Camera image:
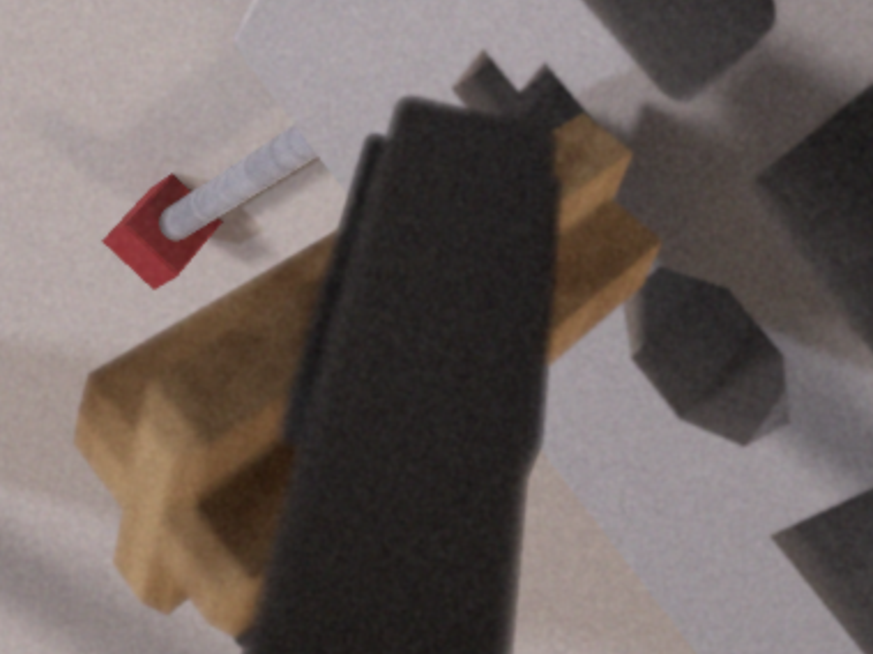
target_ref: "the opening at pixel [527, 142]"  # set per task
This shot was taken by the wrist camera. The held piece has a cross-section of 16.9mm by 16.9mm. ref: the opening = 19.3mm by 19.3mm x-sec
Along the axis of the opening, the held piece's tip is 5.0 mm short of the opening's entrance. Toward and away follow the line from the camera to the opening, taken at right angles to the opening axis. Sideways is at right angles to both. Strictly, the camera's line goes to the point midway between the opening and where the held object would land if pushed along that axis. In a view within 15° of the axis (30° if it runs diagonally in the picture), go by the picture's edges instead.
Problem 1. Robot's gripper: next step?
Swing the held piece's rear end 4 degrees down in the image and 4 degrees farther from the camera, pivoting on its tip. Twist it 19 degrees clockwise, as seen from its rear end. Shift the held piece 7.5 mm up in the image and 8.4 mm farther from the camera. Then guide it straight in.
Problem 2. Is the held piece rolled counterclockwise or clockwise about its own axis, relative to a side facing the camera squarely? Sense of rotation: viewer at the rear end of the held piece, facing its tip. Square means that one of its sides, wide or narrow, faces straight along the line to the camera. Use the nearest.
counterclockwise
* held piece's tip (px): (587, 196)
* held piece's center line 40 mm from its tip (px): (211, 463)
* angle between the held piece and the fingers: 37 degrees
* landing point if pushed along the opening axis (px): (618, 169)
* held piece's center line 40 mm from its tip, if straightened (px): (221, 514)
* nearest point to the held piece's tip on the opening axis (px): (494, 166)
